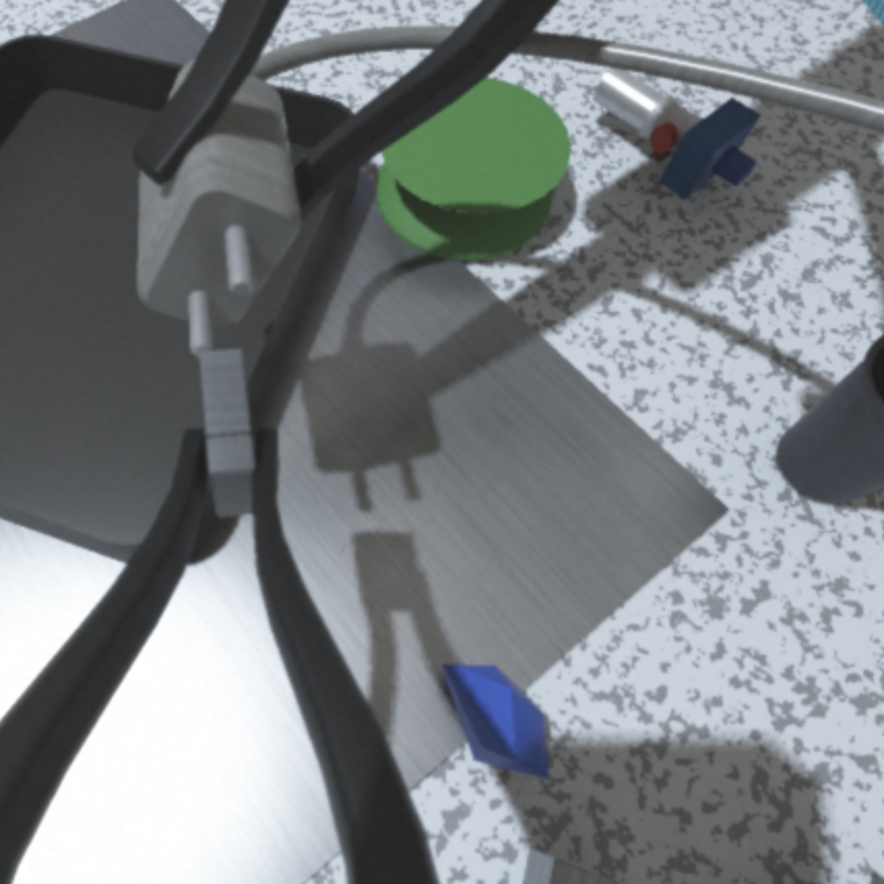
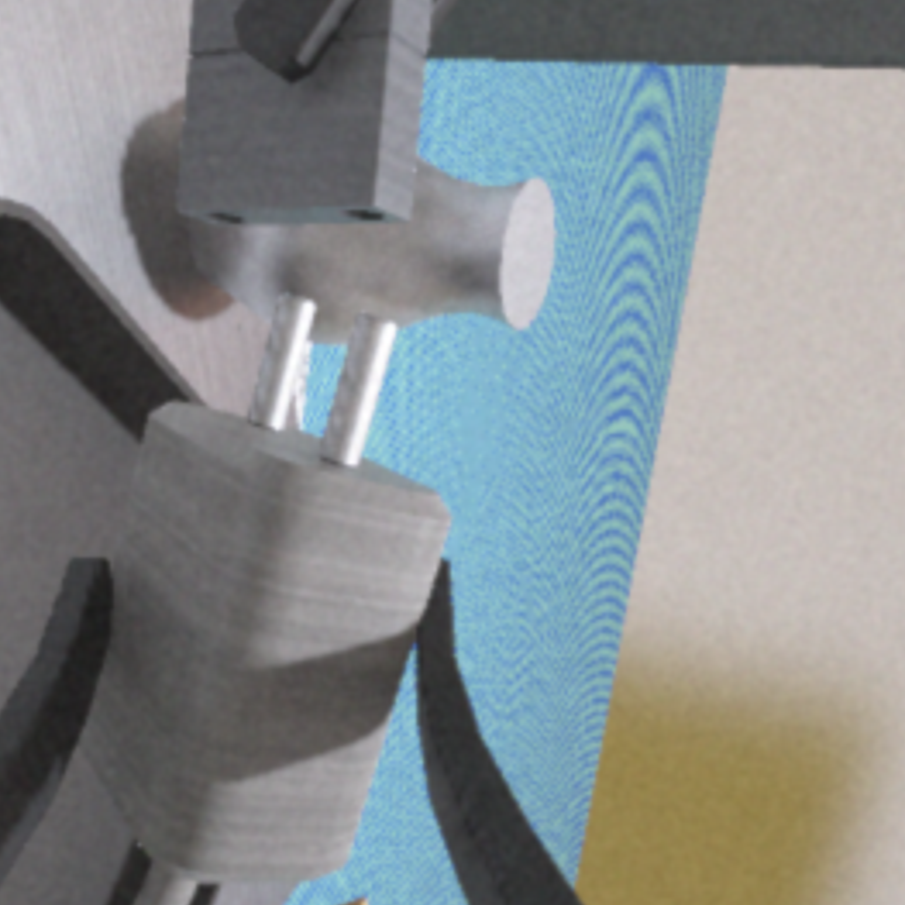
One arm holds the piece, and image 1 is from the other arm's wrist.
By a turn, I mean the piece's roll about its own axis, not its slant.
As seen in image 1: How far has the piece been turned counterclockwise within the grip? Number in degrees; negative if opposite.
31
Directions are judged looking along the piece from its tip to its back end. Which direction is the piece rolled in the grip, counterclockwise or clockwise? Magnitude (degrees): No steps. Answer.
31° counterclockwise
